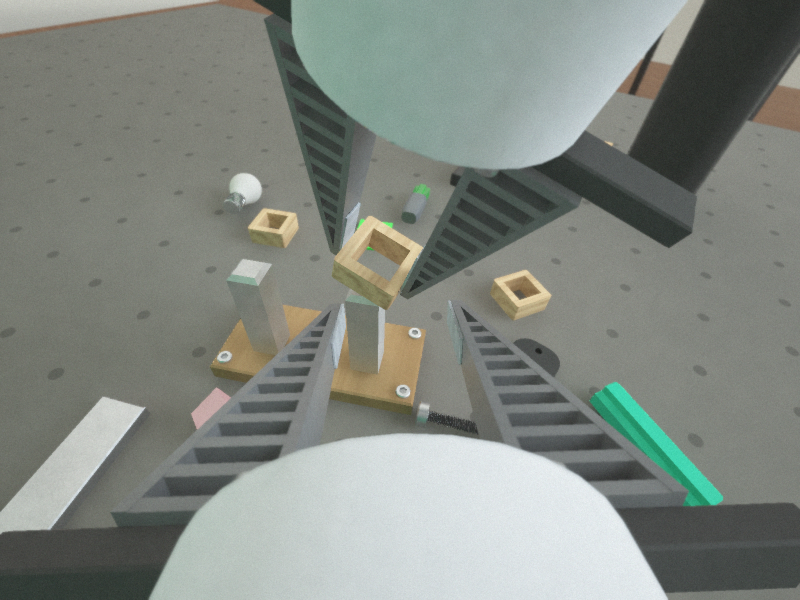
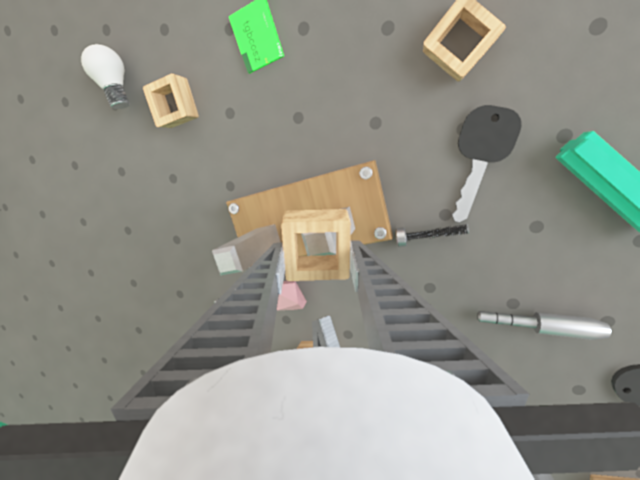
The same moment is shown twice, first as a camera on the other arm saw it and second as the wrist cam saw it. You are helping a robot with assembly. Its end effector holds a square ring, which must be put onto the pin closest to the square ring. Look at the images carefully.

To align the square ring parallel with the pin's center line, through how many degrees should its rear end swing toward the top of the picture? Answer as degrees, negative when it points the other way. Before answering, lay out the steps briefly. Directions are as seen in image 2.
Leading end at (316, 238)
10 mm back along its center line: (316, 249)
If it were straight, that would be at (309, 245)
The difference has a component of 4.2 px toward the bottom of the picture
At about 2.51 px/mm, that's 4.2 / 2.51 = 1.7 mm
Its rear end leans asin(1.7 / 10) = 10° that way, so its leading end points toward the top of the picture
=> 10
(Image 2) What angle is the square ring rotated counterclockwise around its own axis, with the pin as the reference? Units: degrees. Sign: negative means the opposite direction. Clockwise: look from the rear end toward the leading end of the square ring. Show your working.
Across its leading end, its midline runs from (286, 239) to (346, 237)
Matched to the pin, that would run from (288, 246) to (345, 229)
So it's rolled about 16° clockwise
=> -16
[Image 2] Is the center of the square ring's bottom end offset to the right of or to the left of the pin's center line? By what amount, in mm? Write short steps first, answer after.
Leading end at (316, 238), pin at (317, 243)
Gap along the axis ≈ 6.5 mm
Pushed straight on, it lands at (320, 234)
Its miss has a component of 3.9 px right
Scale that way ≈ 2.22 px/mm
Offset = 3.9 / 2.22 = 1.8 mm
=> Right, 1.8 mm
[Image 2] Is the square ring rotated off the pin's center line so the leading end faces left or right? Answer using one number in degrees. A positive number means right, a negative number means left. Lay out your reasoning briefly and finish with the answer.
Leading end at (316, 238)
10 mm back along its center line: (316, 249)
If it were straight, that would be at (309, 245)
The difference has a component of 7.4 px right
At about 2.52 px/mm, that's 7.4 / 2.52 = 2.9 mm
Its rear end leans asin(2.9 / 10) = 17° that way, so its leading end points left
=> -17
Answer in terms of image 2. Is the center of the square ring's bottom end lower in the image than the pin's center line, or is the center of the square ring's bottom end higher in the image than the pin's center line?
Higher
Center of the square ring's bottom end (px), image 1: (375, 270)
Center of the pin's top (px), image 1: (365, 288)
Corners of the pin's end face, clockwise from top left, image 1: (357, 278), (380, 281), (374, 298), (351, 294)
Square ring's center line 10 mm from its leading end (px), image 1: (380, 257)
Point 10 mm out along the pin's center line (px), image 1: (365, 269)
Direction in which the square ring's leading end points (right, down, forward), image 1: [-0.24, 0.44, 0.87]
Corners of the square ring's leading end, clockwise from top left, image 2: (284, 210), (347, 208), (346, 263), (288, 265)
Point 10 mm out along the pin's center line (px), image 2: (310, 250)
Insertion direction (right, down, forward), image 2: [0.28, -0.26, 0.92]
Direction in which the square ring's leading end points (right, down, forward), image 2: [-0.02, -0.43, 0.90]
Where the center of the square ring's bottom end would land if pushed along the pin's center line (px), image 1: (375, 283)
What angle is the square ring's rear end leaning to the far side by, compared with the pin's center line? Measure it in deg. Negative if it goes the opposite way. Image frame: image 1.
-17
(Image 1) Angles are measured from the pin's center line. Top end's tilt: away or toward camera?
toward
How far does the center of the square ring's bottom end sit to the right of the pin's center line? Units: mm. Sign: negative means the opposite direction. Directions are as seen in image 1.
3.7
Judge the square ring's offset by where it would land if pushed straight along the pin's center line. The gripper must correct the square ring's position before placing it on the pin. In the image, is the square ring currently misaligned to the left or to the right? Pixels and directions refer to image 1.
To the right
